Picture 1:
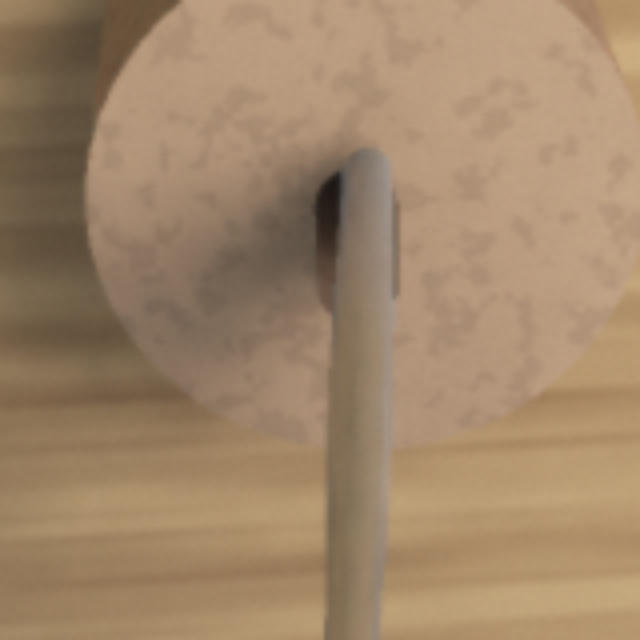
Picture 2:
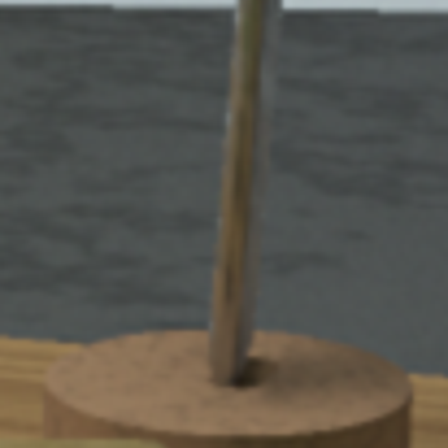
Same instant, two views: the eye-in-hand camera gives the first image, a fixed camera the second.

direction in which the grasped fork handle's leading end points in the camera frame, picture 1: [-0.01, -0.41, 0.91]
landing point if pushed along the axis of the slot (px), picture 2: [227, 381]
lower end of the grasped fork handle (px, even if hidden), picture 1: [369, 197]

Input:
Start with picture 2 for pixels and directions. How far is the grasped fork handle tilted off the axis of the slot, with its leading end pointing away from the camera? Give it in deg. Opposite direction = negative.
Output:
5

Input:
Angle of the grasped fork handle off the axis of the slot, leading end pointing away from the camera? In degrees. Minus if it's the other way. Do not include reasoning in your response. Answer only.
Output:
5

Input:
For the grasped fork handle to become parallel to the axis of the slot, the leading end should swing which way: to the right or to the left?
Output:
right
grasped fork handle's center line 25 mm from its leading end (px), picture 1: [364, 317]
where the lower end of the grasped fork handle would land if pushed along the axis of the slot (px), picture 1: [369, 195]
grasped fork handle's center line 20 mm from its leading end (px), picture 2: [241, 223]
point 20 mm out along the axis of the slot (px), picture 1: [369, 360]

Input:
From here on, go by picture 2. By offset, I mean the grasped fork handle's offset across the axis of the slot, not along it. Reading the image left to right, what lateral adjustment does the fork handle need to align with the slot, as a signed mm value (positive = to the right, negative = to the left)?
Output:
+2.1 mm

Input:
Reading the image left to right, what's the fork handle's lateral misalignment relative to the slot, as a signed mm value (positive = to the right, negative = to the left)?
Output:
-2.1 mm
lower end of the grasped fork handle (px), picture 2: [227, 378]

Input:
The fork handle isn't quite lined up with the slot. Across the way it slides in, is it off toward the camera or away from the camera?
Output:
toward

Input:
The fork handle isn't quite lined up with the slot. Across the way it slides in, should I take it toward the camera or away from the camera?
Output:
away
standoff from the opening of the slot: 0.4 mm
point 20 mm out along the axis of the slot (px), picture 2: [251, 215]
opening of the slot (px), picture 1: [356, 247]
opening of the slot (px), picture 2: [245, 372]
